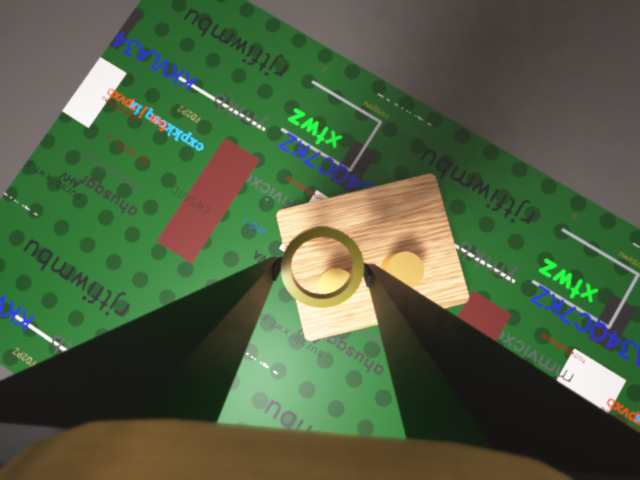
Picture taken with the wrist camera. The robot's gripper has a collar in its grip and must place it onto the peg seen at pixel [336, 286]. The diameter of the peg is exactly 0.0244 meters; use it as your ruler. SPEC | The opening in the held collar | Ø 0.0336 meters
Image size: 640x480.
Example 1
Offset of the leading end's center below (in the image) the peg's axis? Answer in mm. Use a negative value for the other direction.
-15
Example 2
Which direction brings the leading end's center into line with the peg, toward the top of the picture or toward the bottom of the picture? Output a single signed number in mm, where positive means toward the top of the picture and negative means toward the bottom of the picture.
-15
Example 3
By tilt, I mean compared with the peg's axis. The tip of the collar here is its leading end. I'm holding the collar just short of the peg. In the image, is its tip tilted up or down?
Up
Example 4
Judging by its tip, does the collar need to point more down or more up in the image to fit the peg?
down
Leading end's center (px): (322, 265)
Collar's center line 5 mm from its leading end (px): (322, 267)
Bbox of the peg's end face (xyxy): [318, 268, 354, 305]
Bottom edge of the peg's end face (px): (336, 305)
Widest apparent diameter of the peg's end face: 37 px
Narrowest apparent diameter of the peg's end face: 36 px
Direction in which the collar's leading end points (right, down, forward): [-0.04, -0.19, 0.98]
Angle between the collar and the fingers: 7°
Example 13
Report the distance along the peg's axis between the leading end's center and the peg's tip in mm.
Can't tell exactly when looking along the axis: probably 18 to 36 mm. A look from the side would settle it.
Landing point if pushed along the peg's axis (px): (322, 264)
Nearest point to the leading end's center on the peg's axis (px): (339, 292)
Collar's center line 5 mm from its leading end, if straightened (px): (321, 265)
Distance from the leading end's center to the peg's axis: 18 mm
